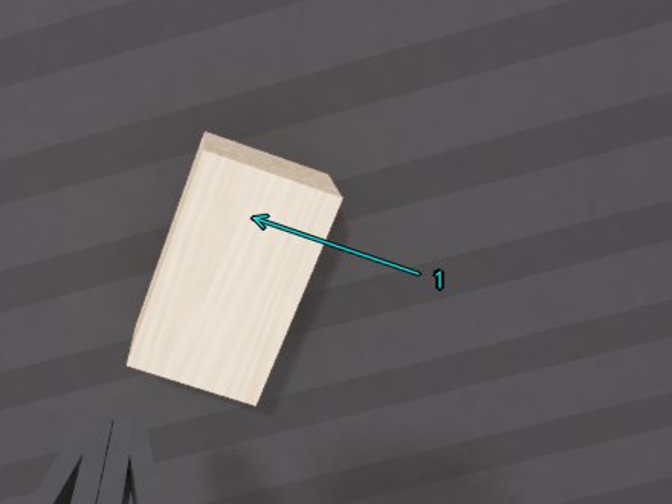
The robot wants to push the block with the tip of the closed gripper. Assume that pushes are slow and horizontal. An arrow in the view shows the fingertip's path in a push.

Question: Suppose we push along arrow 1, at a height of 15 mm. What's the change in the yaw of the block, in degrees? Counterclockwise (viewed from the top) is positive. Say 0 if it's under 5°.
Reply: 32

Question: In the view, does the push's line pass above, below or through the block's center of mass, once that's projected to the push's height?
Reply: Above it

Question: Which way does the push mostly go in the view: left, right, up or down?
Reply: left
